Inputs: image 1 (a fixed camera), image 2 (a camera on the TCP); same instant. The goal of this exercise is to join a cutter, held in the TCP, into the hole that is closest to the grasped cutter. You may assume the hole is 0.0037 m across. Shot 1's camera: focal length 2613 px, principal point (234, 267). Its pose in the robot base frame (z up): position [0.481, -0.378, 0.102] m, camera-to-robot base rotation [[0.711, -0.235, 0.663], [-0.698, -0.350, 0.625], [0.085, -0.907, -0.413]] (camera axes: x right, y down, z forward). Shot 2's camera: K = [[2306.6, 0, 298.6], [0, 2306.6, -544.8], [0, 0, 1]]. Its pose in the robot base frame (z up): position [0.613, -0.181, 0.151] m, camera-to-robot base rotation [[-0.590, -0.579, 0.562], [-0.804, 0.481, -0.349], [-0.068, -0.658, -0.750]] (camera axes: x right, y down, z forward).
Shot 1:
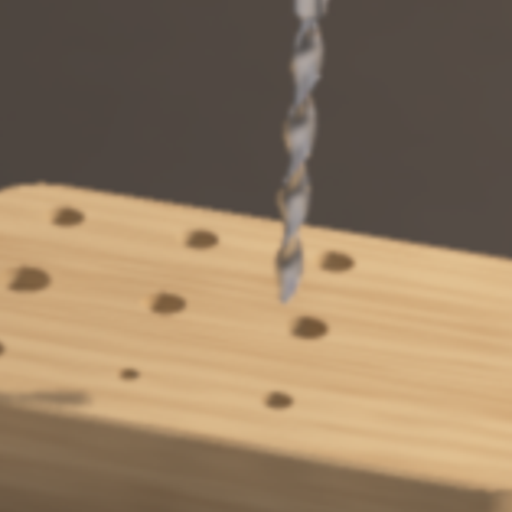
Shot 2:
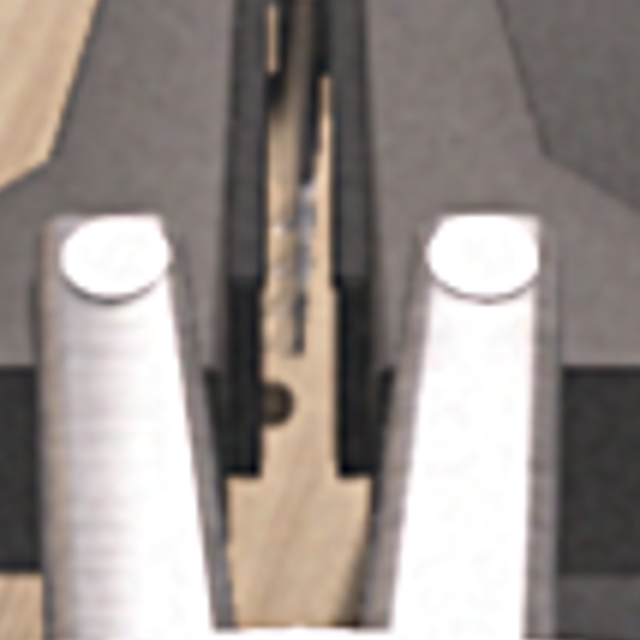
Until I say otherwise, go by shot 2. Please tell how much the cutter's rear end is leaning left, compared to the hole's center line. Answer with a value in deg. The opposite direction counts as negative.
-1
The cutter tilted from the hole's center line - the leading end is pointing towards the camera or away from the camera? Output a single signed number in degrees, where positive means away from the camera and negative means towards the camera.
1
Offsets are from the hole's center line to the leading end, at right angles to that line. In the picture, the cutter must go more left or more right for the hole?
More left
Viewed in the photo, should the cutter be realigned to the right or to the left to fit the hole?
Left
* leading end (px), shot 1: (285, 297)
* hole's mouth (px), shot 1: (276, 400)
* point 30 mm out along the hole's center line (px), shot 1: (299, 156)
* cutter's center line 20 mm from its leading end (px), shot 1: (299, 131)
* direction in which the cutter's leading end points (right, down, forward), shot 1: [-0.06, 0.86, 0.50]
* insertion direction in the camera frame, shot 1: [-0.07, 0.88, 0.48]
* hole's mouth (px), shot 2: (272, 404)
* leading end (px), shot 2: (283, 347)
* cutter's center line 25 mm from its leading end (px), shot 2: (291, 217)
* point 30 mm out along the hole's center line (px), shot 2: (267, 259)
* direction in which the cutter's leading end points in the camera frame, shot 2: [-0.02, 0.63, 0.77]
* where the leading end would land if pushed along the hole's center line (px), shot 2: (285, 407)
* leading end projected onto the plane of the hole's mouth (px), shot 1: (275, 405)
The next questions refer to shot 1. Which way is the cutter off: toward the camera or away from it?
Toward the camera, 1.1 mm.
